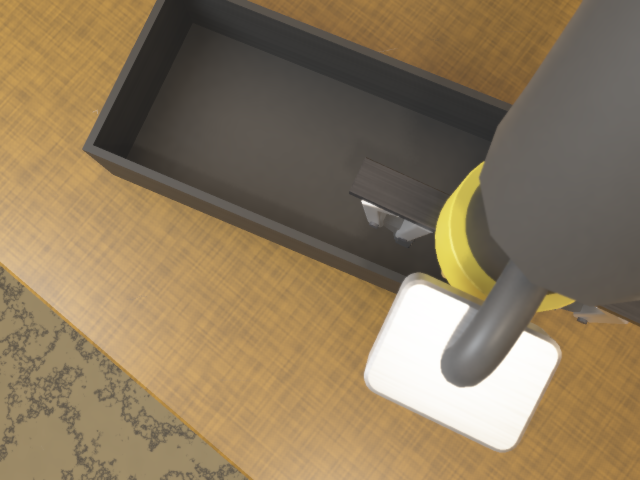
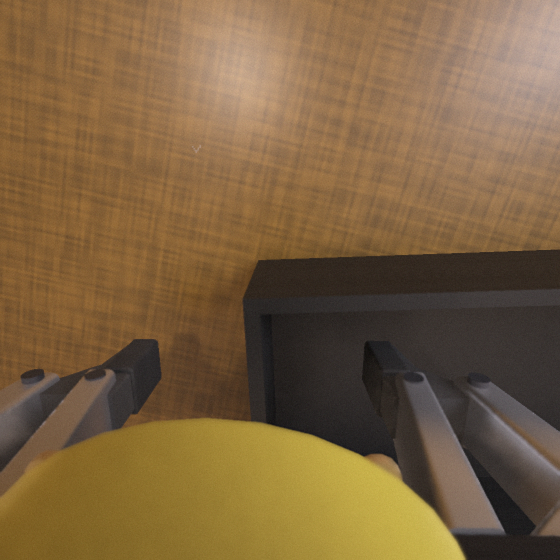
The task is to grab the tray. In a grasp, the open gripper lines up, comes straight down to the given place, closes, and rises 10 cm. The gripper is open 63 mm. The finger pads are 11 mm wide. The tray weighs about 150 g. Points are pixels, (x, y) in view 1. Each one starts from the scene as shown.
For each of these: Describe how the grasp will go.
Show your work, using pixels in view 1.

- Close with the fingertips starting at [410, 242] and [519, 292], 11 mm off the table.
Way in: clear.
The fingers overlap it by 36 mm from their tips.
Width at the pads: 3 mm
Once gripped, the pads press on it head-on.
Weight: about 150 g
Center of mass: [312, 151], 101 mm horizontally from the middle of where it's gripped
The pads can hold that.
Answer: It's held firmly, and lifts cleanly.

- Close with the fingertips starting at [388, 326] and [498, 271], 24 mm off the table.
Way in: clear.
The fingers overlap it by 23 mm from their tips.
They meet a corner or a slope.
That's too steep for friction to hold.
Answer: It slips out as the fingers close.

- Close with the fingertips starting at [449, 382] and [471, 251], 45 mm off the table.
Way in: a finger hits the tray at [485, 251].
Answer: A finger hits the tray on the way in.

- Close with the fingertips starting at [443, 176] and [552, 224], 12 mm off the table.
Way in: clear.
The fingers overlap it by 35 mm from their tips.
Width at the pads: 4 mm
Once gripped, the pads press on it head-on.
Weight: about 150 g
Center of mass: [312, 151], 99 mm horizontally from the middle of where it's gripped
The pads can hold that.
Answer: It's held firmly, and lifts cleanly.

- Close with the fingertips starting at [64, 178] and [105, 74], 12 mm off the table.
Way in: clear.
Between the pads: nothing. They close 14 mm to the side of it.
Answer: The fingers miss it, and close on air.

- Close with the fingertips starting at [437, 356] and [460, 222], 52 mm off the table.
Way in: clear.
Between the pads: nothing. They close 4 mm short of it.
Answer: The fingers miss it, and close on air.
